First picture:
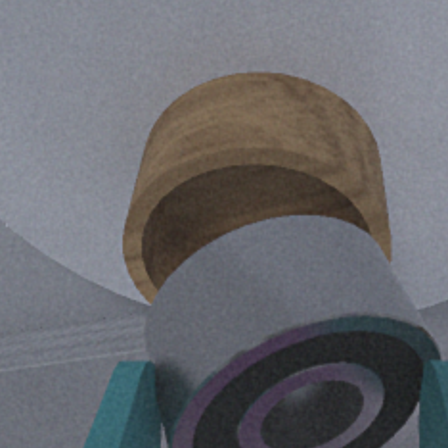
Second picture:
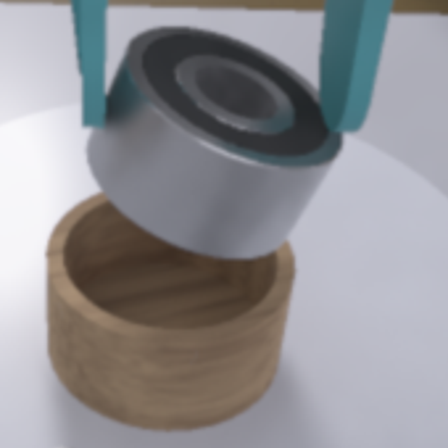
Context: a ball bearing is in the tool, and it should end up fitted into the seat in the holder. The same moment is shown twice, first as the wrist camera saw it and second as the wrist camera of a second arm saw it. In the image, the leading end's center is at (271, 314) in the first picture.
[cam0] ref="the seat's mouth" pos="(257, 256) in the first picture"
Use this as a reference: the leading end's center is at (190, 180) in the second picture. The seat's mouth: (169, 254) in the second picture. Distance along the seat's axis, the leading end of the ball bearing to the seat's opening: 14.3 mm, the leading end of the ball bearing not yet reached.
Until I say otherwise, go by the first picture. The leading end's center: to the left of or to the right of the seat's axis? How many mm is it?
2.6 mm right

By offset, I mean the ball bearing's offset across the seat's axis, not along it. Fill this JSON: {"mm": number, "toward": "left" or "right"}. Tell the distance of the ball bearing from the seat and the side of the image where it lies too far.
{"mm": 2.6, "toward": "right"}

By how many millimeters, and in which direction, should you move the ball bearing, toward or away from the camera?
2.4 mm away from the camera

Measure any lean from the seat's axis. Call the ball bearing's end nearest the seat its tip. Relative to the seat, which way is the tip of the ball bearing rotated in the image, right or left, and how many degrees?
Left, 18 degrees
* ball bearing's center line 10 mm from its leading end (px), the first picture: (293, 367)
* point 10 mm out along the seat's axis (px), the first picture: (254, 302)
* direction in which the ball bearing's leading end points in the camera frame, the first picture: [-0.32, -0.59, 0.74]
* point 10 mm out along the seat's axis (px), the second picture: (173, 208)
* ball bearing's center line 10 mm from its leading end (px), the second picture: (215, 133)
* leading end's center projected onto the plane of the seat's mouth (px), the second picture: (184, 246)
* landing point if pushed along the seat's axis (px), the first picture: (274, 246)

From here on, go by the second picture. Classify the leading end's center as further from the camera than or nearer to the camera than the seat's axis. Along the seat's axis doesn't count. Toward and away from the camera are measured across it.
further

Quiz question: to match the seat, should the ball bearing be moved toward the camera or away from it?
Toward it
